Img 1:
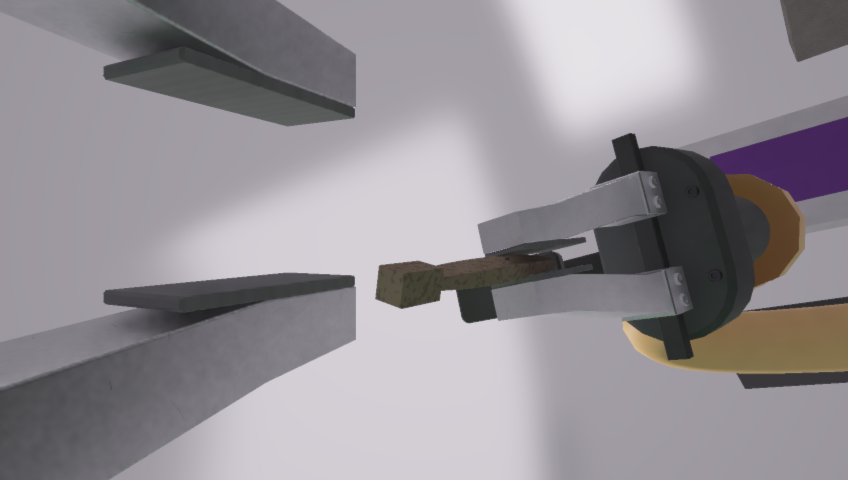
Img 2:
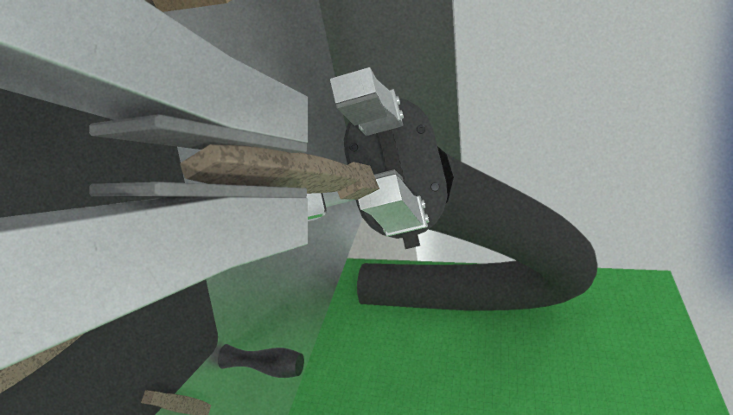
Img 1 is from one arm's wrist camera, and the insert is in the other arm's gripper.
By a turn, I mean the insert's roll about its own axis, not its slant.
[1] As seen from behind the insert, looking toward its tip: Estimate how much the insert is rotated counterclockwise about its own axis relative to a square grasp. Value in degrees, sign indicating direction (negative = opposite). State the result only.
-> +24
